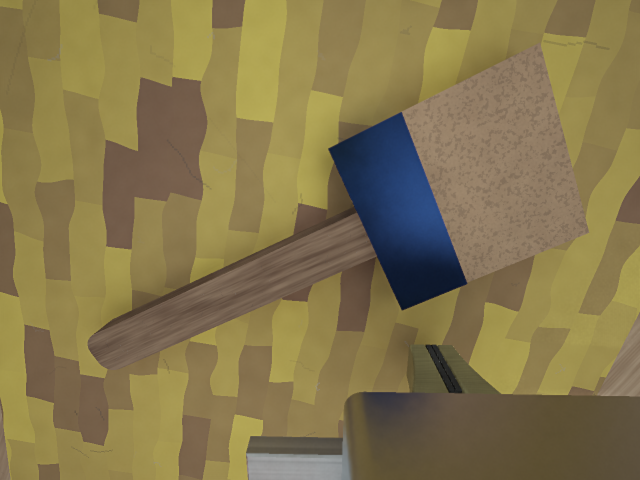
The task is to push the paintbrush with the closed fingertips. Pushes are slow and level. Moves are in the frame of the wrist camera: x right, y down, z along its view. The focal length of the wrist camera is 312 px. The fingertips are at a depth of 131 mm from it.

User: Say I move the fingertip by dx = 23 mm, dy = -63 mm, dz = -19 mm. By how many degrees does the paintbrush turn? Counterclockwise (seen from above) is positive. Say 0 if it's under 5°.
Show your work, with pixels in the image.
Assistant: The push goes from (428, 360) to (511, 203).
In the image, it goes mostly up.
The center of mass is at (369, 229).
The push's line passes right of the center of mass.
Pushing up, right of the center of mass, turns it counterclockwise.
Answer: 15

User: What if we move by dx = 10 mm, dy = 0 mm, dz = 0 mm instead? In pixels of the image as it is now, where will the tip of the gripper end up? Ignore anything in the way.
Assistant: (452, 360)
